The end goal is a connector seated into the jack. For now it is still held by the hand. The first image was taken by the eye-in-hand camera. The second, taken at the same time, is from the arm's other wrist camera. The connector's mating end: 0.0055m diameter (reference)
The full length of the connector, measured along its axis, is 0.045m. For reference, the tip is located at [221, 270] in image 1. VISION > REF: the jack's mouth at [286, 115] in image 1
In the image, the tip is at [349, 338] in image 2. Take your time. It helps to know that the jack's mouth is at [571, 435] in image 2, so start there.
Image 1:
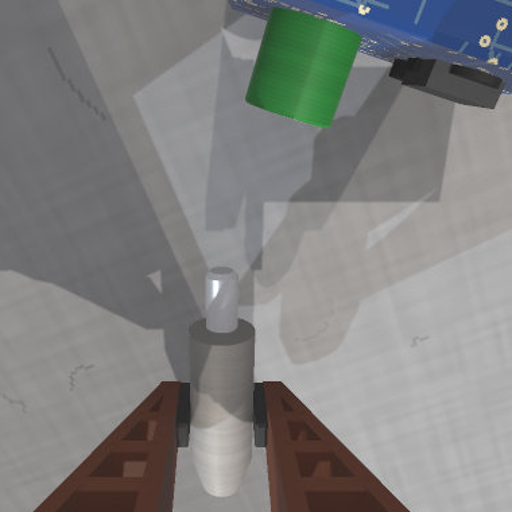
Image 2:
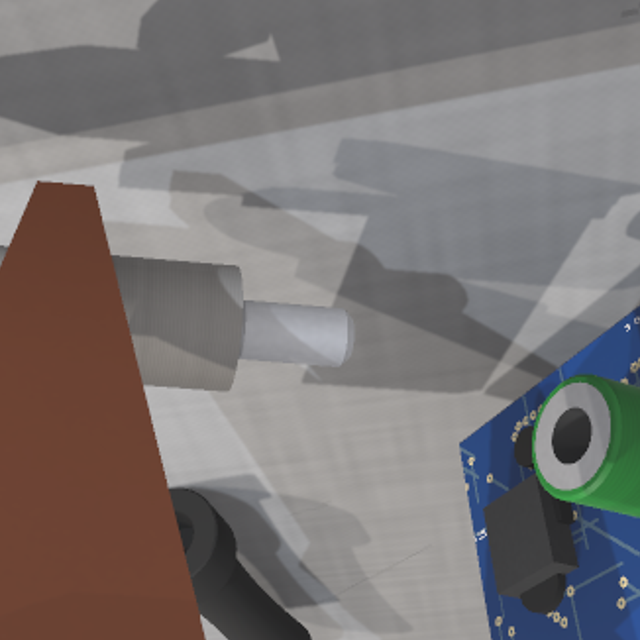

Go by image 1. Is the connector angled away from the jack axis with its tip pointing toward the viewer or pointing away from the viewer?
toward

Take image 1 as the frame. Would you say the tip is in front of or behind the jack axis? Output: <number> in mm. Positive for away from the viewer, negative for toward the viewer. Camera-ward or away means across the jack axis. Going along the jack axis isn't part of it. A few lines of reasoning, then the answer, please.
Image 1: tip at [221, 270], jack at [286, 115]
Image 2: tip at [349, 338], jack at [571, 435]
Let g be the gap along the axis, d the offset away from image 1's camera, and s the offset to the right in image 1
s ≈ -2.3 mm
In image 1 it looks 25.9 mm out along the axis: 1.0 g - 0.04 d = 25.9
In image 2 it looks -3.8 mm across the axis (down is positive): -0.73 d + 0.69 s = -3.8
Solving: g = 26.0 mm, d = 3.0 mm
So: 3.0
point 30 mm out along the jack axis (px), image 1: [226, 302]
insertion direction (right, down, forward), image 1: [0.28, -0.87, -0.40]
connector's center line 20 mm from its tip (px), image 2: [134, 320]
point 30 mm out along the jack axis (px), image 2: [303, 369]
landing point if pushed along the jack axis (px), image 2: [578, 397]
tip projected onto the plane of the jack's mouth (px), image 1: [271, 109]

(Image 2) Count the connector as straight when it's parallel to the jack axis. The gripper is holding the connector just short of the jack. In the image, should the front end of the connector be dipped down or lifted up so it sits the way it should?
down

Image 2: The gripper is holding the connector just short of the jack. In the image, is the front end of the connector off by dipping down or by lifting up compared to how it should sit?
up

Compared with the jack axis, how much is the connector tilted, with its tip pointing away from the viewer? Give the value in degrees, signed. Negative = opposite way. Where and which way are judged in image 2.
-13

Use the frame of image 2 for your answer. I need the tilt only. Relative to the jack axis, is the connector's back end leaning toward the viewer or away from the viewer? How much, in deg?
away, 13°
